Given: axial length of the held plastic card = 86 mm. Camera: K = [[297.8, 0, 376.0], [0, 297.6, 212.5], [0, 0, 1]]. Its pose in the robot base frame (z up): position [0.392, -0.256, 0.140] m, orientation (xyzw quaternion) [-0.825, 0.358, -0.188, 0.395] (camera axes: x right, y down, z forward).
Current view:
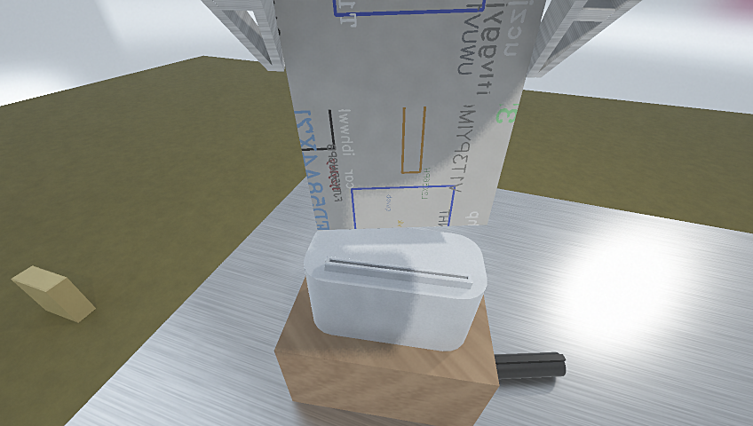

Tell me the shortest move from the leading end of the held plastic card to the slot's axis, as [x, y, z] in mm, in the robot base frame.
[4.8, 3.6, 0.0]
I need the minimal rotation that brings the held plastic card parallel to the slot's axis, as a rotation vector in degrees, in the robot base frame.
[2, 2, 0]
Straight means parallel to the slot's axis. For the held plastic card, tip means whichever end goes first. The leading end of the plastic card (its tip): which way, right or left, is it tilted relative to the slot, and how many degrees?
Right, 3°
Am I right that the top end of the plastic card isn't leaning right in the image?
Yes
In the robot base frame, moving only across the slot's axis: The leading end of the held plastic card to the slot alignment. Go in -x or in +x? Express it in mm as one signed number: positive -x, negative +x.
-4.8
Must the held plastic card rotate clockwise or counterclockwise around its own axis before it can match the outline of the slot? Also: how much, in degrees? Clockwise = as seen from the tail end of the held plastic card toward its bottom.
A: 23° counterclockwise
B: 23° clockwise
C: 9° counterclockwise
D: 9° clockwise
D
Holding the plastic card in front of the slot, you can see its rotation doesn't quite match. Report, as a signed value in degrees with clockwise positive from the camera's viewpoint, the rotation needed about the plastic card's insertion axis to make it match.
+9 degrees
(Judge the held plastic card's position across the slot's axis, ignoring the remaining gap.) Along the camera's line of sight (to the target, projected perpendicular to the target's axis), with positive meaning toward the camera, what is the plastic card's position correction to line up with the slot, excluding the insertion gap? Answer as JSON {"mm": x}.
{"mm": -6.0}
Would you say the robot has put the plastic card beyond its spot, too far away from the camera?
No
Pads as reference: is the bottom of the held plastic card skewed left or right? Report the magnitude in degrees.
Right, 3°
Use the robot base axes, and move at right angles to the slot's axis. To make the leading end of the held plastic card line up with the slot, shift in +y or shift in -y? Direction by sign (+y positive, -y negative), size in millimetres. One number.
3.6
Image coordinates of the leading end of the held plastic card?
x=402, y=227
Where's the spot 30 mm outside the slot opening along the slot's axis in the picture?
x=403, y=207
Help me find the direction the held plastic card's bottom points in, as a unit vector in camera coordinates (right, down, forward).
[0.03, 0.79, 0.61]
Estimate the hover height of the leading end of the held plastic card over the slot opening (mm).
26.5 mm
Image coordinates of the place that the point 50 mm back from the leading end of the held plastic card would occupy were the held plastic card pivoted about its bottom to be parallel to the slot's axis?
x=420, y=51
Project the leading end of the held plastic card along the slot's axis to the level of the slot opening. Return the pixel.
x=396, y=280
